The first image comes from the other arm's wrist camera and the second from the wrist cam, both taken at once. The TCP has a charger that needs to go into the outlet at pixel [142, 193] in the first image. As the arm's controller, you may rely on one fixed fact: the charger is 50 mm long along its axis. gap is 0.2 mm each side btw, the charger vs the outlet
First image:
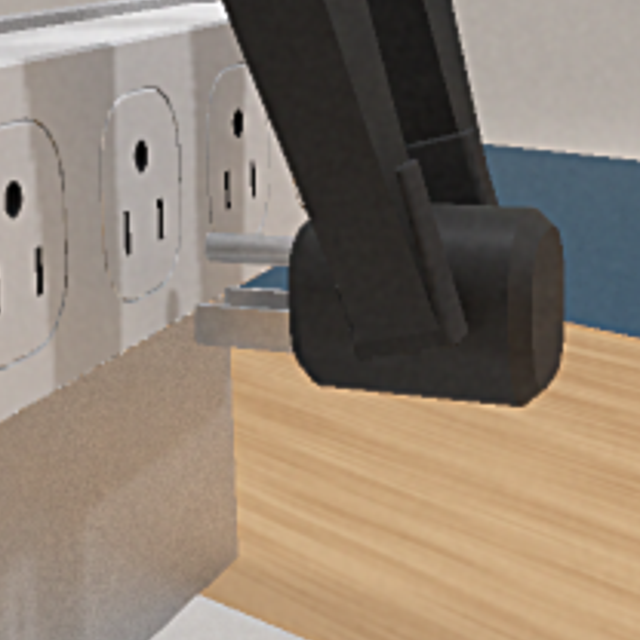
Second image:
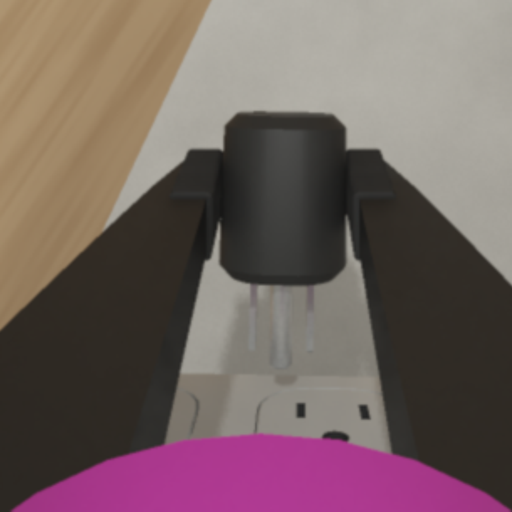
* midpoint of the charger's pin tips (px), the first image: [210, 283]
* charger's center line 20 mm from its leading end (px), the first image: [336, 292]
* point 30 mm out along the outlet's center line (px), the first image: [337, 200]
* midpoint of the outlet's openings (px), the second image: [333, 422]
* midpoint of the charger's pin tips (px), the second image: [280, 355]
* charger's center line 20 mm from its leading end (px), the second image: [282, 254]
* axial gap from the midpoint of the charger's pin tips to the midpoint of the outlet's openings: 6.1 mm
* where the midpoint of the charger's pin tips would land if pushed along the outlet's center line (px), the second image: [280, 387]
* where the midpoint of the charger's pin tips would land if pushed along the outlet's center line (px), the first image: [174, 280]
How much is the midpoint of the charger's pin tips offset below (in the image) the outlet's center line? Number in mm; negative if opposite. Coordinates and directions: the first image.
13.5
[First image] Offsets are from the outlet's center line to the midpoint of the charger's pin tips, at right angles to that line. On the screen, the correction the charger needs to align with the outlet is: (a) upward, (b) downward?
(a) upward
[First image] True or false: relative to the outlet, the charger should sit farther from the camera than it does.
False
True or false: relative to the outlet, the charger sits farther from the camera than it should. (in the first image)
True
